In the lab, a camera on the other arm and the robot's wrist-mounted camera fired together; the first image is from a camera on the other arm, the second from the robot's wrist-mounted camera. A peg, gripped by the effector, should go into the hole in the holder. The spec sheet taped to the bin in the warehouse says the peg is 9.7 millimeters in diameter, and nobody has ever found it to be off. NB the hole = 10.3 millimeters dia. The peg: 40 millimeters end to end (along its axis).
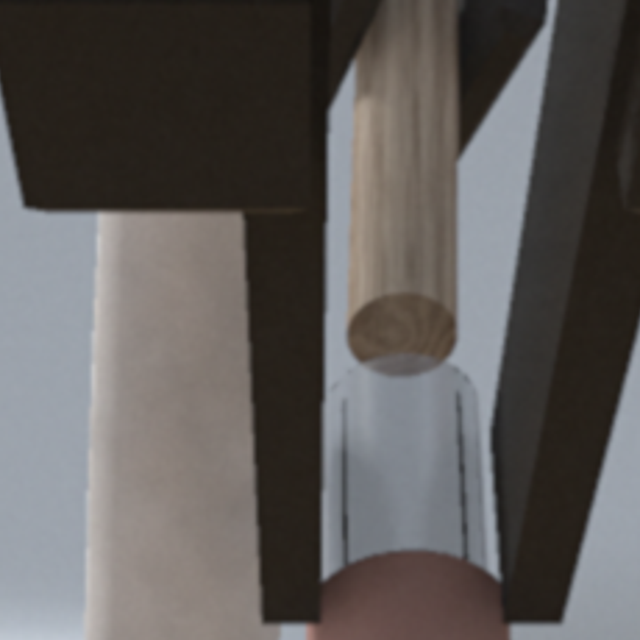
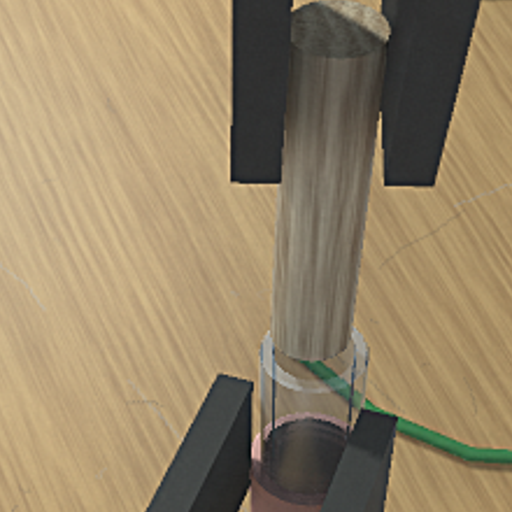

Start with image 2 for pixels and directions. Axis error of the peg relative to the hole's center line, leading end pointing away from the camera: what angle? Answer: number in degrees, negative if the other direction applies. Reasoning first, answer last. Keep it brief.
If it were straight, the peg would be seen about 45° from end-on
It's seen about 44° from end-on
Its tail end leans 45 - 44 = 1° towards the camera, so its leading end points away from the camera
=> +1
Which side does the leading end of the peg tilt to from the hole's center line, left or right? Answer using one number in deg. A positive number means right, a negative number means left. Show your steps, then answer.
Leading end at (310, 331)
30 mm back along its center line: (329, 117)
If it were straight, that would be at (320, 113)
The difference has a component of 9.5 px right
At about 10.2 px/mm, that's 9.5 / 10.2 = 0.9 mm
Its tail end leans asin(0.9 / 30) = 2° that way, so its leading end points left
=> -2
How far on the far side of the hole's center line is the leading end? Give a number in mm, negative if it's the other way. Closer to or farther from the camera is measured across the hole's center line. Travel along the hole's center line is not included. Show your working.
Image 2: leading end at (310, 331), hole at (314, 350)
Image 1: leading end at (402, 336), hole at (401, 408)
Let g be the gap along the axis, d the offset away from image 2's camera, and s the offset to the right in image 2
s ≈ -0.6 mm
In image 2 it looks 2.2 mm out along the axis: 0.7 g + 0.71 d = 2.2
In image 1 it looks 5.8 mm out along the axis: 0.75 g - 0.63 d - 0.23 s = 5.8
Solving: g = 5.6 mm, d = -2.4 mm
=> -2.4
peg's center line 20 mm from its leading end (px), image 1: (404, 162)
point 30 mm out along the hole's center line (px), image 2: (324, 146)
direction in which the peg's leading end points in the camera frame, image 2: [-0.01, 0.61, 0.79]
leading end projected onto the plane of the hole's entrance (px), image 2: (309, 364)
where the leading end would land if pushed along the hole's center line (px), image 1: (403, 388)
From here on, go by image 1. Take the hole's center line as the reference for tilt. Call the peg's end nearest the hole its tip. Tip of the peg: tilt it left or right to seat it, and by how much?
Right by 2°
